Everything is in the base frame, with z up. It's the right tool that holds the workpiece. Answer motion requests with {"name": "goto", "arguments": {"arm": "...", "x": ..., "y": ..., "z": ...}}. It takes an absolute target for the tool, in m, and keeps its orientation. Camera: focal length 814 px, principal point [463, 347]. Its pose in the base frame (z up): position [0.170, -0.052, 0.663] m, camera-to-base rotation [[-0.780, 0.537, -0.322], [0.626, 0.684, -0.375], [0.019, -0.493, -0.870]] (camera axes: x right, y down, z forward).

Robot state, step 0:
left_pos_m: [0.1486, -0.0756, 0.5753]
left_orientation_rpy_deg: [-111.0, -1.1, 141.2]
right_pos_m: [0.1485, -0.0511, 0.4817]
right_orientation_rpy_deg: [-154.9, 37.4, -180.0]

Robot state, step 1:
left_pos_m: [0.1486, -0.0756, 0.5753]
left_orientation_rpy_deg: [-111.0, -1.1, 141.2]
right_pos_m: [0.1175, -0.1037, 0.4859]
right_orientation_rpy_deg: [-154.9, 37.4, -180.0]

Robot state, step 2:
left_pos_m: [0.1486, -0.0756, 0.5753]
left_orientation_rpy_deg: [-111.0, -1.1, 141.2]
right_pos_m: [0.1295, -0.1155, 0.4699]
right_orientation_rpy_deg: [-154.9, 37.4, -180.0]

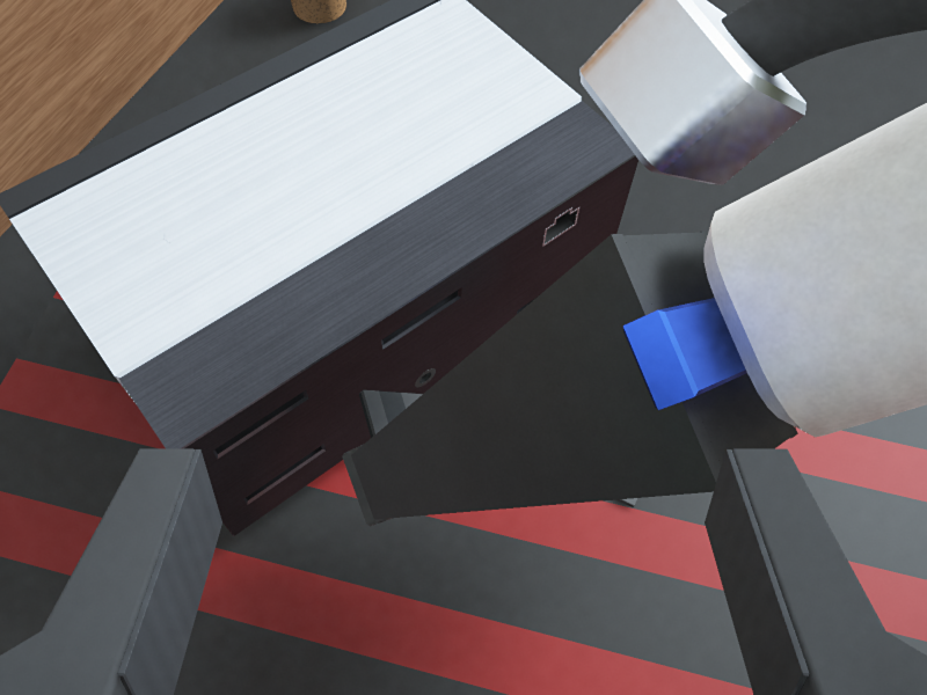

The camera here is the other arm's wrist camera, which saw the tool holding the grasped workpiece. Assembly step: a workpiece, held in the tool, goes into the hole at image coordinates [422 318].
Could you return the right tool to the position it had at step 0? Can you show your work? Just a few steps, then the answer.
Now at [0.1295, -0.1155, 0.4699]
Move by [0.0190, 0.0644, 0.0118]
x: 0.1295 + 0.0190 = 0.1485
y: -0.1155 + 0.0644 = -0.0511
z: 0.4699 + 0.0118 = 0.4817
Final answer: {"name": "goto", "arguments": {"arm": "right", "x": 0.1485, "y": -0.0511, "z": 0.4817}}
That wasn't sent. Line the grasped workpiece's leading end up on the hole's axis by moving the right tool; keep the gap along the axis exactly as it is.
{"name": "goto", "arguments": {"arm": "right", "x": 0.1118, "y": -0.1155, "z": 0.4740}}
